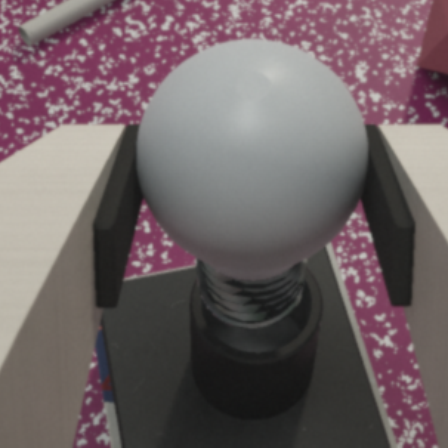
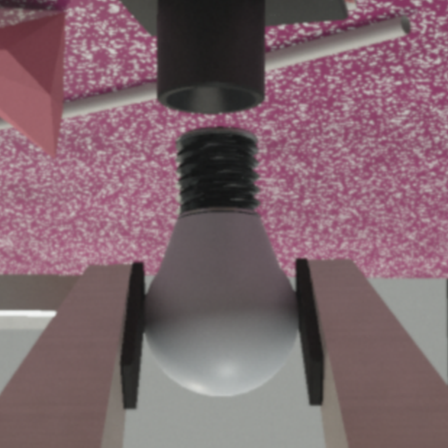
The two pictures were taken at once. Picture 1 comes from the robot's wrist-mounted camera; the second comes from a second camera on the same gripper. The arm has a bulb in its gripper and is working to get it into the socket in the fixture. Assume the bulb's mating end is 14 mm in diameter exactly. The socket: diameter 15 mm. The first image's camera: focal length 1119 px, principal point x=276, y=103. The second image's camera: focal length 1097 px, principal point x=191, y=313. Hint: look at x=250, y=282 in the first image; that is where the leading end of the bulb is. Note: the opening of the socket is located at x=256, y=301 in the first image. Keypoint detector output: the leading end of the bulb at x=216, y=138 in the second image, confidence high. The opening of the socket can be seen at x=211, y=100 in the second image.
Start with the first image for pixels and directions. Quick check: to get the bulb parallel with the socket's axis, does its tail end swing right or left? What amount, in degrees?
1 deg right
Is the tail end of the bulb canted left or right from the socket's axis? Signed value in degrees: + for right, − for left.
-1
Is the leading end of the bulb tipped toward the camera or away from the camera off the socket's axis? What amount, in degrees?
3 deg away
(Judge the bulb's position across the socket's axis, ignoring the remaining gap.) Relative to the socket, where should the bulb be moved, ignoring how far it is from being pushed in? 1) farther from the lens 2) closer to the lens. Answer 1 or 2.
1
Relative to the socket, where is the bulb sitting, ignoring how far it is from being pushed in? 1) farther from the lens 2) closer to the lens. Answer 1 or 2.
2
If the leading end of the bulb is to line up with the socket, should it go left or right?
right
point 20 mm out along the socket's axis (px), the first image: x=261, y=219
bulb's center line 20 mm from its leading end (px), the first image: x=251, y=201
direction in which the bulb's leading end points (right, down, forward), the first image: [-0.02, 0.59, 0.81]
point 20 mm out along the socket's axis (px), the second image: x=211, y=220
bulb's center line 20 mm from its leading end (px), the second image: x=219, y=258
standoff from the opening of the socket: 6.6 mm
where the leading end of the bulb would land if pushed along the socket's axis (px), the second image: x=216, y=99
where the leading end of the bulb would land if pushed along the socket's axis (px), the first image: x=249, y=307
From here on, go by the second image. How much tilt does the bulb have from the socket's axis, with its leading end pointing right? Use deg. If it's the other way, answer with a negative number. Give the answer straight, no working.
-1
